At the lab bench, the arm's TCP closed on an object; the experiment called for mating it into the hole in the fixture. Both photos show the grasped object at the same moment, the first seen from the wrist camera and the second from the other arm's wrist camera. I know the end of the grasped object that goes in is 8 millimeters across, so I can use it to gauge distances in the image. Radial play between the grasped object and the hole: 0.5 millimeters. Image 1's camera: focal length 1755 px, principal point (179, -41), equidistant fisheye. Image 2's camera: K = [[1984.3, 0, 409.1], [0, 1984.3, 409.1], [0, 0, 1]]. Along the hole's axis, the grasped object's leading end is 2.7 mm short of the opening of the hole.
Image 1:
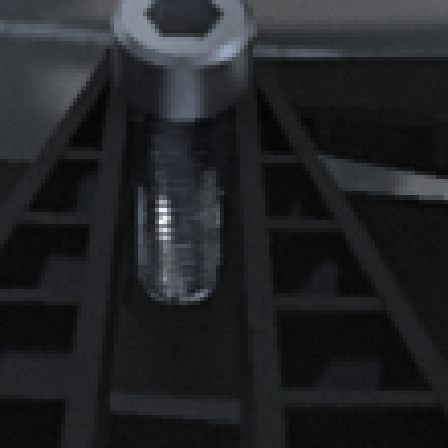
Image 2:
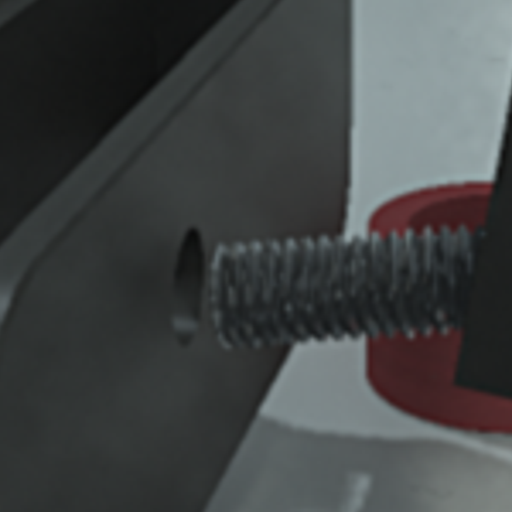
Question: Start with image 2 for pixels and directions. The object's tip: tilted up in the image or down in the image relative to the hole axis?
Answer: down

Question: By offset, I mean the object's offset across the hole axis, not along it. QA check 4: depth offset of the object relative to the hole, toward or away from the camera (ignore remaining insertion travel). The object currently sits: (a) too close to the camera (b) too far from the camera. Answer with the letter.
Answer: a
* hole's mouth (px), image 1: (166, 297)
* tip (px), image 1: (177, 276)
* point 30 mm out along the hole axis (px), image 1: (190, 50)
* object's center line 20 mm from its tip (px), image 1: (180, 134)
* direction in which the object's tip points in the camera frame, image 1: [-0.02, 0.78, 0.62]
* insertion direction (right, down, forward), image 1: [-0.08, 0.86, 0.50]
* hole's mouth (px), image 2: (189, 286)
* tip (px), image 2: (221, 296)
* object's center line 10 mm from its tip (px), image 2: (354, 287)
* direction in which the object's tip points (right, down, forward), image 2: [-0.99, 0.06, 0.16]
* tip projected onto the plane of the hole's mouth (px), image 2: (185, 293)
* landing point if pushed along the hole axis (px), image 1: (175, 297)
